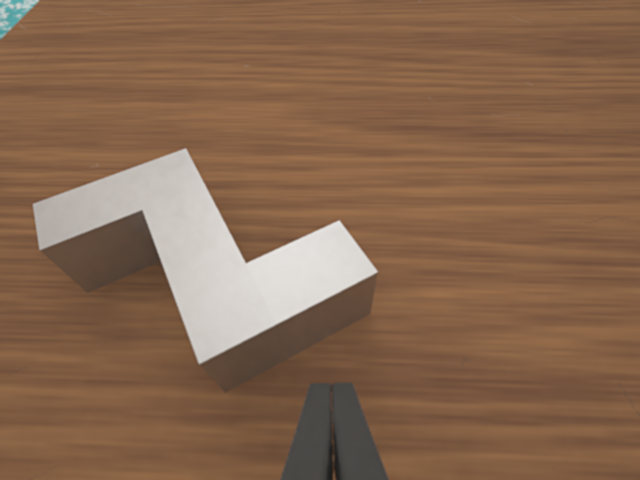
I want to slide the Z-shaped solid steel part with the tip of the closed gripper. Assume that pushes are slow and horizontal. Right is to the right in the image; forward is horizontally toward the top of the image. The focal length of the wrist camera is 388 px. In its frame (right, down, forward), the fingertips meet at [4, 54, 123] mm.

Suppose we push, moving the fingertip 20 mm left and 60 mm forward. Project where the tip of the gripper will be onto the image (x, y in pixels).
[279, 252]

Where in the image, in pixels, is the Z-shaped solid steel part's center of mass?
[203, 259]

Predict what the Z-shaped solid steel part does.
It slides, and turns counterclockwise by about 20° (seen from above).
